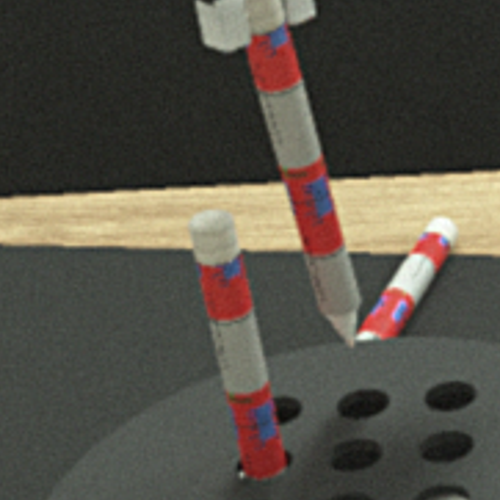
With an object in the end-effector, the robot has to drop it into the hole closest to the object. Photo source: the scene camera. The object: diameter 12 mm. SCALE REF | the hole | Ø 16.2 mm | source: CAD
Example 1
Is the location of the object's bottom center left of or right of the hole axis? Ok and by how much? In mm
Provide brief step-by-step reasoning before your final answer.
Bottom at (351, 345), hole at (363, 403)
Gap along the axis ≈ 18.5 mm
Pushed straight in, it lands at (361, 396)
Its miss has a component of 0.8 px left
Scale that way ≈ 3.36 px/mm
Offset = 0.8 / 3.36 = 0.2 mm
Answer: Left, 0.2 mm
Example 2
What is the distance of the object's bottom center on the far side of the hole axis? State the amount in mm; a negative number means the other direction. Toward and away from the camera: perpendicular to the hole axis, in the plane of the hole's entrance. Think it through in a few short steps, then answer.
Bottom at (351, 345), hole at (363, 403)
Gap along the axis ≈ 18.5 mm
Pushed straight in, it lands at (361, 396)
Its miss has a component of 7.2 px away from the camera
Scale that way ≈ 1.8 px/mm
Offset = 7.2 / 1.8 = 4.0 mm
Answer: 4.0
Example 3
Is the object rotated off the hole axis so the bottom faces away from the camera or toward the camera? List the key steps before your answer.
If it were straight, the object would be seen about 58° from end-on
It's seen about 56° from end-on
Its back end leans 58 - 56 = 2° toward the camera, so its bottom points away from the camera
Answer: Away
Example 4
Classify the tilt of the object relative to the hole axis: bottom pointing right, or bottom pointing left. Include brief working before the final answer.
Bottom at (351, 345)
50 mm back along its center line: (313, 206)
If it were straight, that would be at (324, 199)
The difference has a component of 12.1 px left
At about 3.58 px/mm, that's 12.1 / 3.58 = 3.4 mm
Its back end leans asin(3.4 / 50) = 4° that way, so its bottom points right
Answer: Right
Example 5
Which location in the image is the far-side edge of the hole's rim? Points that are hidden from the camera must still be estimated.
(360, 389)
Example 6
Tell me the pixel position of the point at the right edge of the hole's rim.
(389, 398)
